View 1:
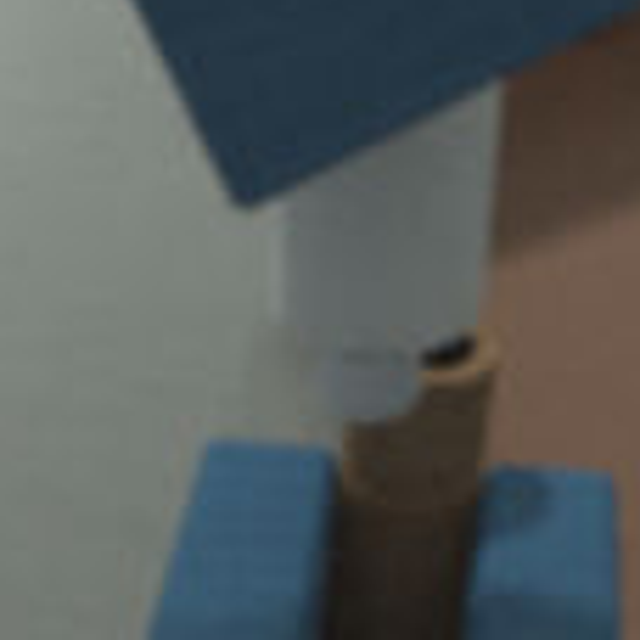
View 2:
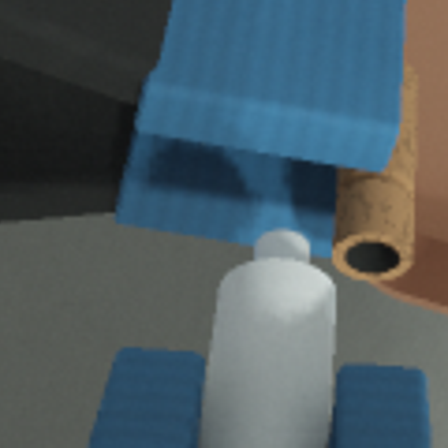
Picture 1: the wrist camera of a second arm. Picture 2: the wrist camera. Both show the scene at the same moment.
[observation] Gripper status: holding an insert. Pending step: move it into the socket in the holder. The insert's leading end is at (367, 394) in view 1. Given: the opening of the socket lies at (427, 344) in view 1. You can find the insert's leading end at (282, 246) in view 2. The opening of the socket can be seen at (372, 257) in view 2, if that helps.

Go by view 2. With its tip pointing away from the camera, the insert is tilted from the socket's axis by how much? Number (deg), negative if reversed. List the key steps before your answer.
Tip at (282, 246)
10 mm back along its center line: (273, 341)
If it were straight, that would be at (271, 343)
The difference has a component of 2.1 px closer to the camera
At about 5.65 px/mm, that's 2.1 / 5.65 = 0.4 mm
Its tail end leans asin(0.4 / 10) = 2° that way, so its tip points farther from the camera
Answer: 2
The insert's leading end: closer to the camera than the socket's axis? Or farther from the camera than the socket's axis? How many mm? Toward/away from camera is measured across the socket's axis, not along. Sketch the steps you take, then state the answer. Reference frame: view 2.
View 2: tip at (282, 246), socket at (372, 257)
View 1: tip at (367, 394), socket at (427, 344)
Let g be the gap along the axis, d the offset away from view 2's camera, and s the offset to the right in view 2
s ≈ -9.6 mm
In view 2 it looks -0.7 mm out along the axis: 0.85 g + 0.52 d + 0.02 s = -0.7
In view 1 it looks -3.0 mm across the axis (right is positive): 0.99 d - 0.16 s = -3.0
Solving: g = 2.2 mm, d = -4.6 mm
Answer: Closer, 4.6 mm
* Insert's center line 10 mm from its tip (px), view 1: (383, 217)
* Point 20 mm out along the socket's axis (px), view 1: (468, 20)
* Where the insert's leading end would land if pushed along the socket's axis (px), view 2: (284, 227)
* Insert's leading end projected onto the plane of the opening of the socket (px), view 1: (362, 432)
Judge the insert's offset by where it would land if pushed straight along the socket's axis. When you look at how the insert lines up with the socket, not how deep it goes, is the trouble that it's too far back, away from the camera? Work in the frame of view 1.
No
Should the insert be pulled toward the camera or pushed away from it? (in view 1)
pushed
